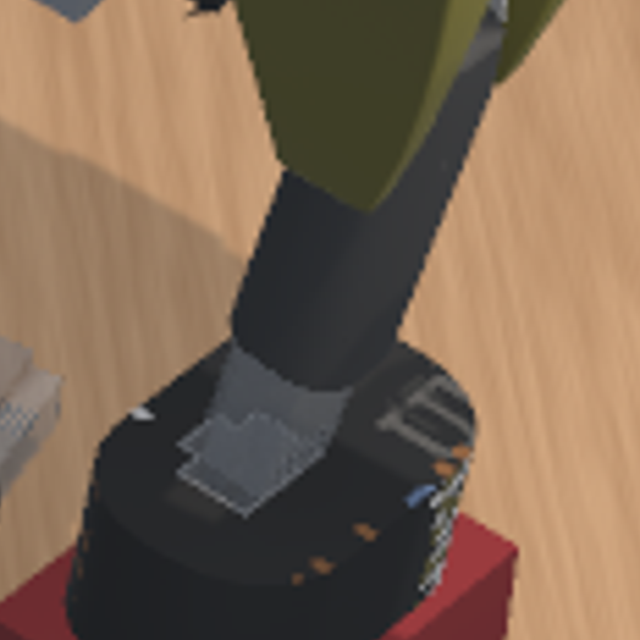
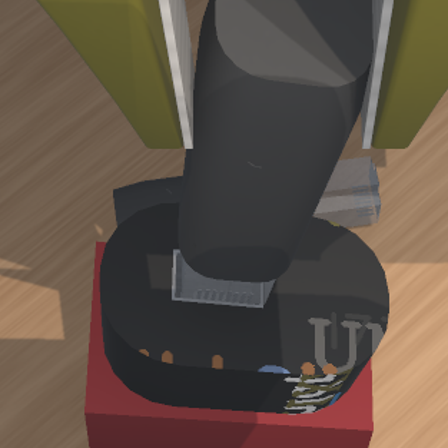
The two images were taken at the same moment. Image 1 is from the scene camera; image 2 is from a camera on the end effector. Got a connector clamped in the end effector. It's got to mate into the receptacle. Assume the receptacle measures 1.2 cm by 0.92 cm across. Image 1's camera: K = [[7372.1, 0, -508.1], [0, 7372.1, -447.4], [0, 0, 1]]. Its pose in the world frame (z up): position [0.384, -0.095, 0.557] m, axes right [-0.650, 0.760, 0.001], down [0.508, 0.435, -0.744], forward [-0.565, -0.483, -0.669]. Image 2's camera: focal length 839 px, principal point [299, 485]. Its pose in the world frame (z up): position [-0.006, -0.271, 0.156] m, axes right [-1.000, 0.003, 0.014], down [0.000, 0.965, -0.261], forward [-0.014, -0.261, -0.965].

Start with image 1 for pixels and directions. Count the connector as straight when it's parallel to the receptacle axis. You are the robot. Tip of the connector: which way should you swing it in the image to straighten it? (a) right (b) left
a
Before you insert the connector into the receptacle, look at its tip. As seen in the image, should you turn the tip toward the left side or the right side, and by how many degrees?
The right side, 5.6 degrees
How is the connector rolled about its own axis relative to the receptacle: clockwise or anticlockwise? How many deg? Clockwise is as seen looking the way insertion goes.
0.7° anticlockwise
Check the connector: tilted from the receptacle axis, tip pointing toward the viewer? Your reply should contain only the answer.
no
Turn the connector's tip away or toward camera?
toward
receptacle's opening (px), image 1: [250, 462]
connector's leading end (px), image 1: [265, 452]
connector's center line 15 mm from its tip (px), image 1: [309, 335]
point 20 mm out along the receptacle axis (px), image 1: [290, 293]
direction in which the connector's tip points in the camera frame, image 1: [-0.20, 0.77, 0.60]
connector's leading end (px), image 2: [223, 279]
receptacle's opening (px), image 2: [218, 278]
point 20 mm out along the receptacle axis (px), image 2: [235, 196]
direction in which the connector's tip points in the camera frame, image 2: [-0.19, 0.15, 0.97]
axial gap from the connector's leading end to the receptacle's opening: 1 mm
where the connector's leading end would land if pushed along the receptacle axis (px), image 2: [222, 284]
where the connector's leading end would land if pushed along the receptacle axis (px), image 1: [262, 464]
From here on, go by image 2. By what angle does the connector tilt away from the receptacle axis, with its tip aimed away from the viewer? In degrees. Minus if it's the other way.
+6.2
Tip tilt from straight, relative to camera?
6.2° away from the camera.
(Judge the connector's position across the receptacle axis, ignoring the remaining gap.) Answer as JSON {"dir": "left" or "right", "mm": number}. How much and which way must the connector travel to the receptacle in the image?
{"dir": "left", "mm": 1}
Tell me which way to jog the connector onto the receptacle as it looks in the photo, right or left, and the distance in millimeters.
Left, 1 millimeter
